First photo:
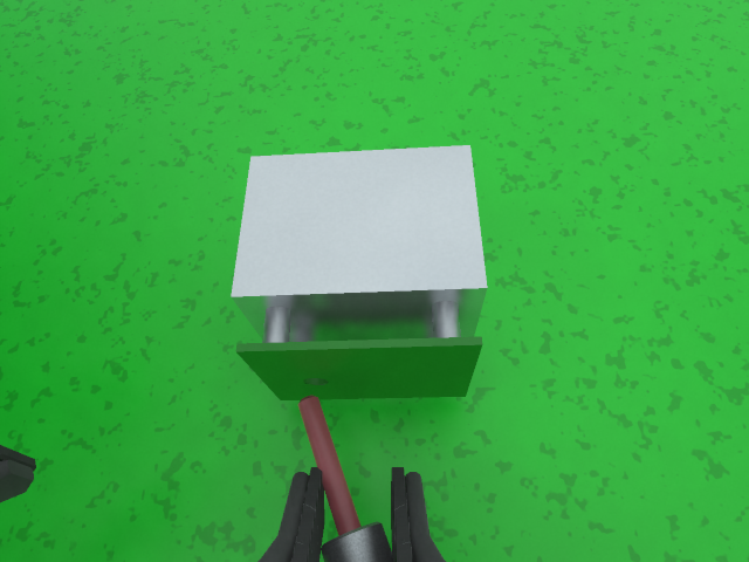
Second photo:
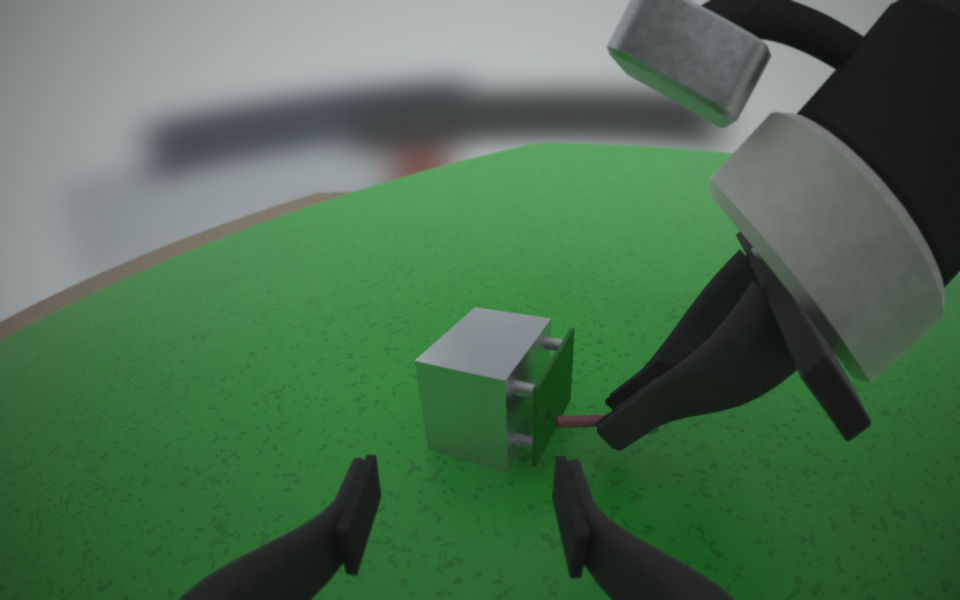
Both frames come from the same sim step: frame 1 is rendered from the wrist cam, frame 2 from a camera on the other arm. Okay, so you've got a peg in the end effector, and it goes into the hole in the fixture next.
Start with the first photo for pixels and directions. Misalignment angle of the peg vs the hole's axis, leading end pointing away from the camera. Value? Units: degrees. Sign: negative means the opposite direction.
5
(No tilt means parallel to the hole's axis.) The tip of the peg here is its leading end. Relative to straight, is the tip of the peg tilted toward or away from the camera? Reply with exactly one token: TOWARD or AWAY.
AWAY
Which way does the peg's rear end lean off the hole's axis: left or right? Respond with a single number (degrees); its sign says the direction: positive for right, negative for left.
20
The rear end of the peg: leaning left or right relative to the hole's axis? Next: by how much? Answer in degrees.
20° right
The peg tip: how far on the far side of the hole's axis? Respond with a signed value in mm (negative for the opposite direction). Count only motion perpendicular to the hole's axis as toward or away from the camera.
0
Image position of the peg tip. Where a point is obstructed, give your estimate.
(307, 398)
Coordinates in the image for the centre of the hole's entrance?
(315, 381)
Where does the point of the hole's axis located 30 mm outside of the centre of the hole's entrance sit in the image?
(307, 543)
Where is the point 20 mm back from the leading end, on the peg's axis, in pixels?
(338, 496)
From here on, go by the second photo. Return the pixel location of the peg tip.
(555, 422)
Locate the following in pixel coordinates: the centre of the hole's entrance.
(547, 417)
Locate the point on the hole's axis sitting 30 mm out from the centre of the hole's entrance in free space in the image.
(632, 433)
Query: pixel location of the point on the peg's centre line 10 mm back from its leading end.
(584, 421)
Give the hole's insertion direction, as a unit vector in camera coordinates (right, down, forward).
[-0.90, -0.13, 0.42]
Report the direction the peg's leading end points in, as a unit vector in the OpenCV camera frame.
[-0.99, 0.03, 0.10]
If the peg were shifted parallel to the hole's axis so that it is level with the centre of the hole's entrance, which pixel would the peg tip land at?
(546, 420)
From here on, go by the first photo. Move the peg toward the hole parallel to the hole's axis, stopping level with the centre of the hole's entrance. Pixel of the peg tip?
(308, 382)
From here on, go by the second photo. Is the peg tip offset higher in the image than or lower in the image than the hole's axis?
Lower
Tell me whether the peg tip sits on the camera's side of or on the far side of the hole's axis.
Camera's side
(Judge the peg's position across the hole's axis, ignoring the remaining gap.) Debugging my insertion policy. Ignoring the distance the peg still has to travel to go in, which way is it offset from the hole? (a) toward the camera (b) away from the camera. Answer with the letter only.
a
